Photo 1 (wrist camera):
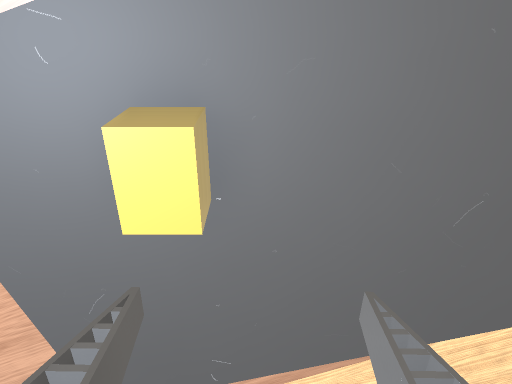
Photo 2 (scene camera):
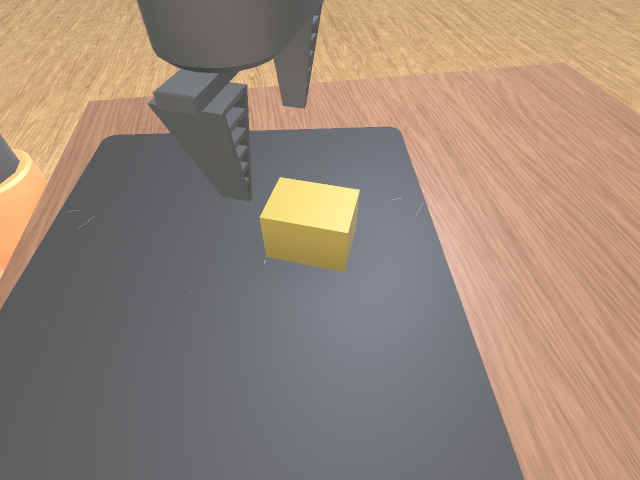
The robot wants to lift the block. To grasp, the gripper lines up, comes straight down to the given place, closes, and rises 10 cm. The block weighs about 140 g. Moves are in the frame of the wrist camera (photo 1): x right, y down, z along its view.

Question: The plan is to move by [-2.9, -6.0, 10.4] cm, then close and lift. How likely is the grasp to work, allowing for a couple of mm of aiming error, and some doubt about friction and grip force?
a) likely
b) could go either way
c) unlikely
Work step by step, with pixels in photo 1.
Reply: Open fingertips: [149, 159] and [269, 162]
Their height above the table: 1.6 cm
Way in: a finger hits the block at [128, 168].
Answer: c
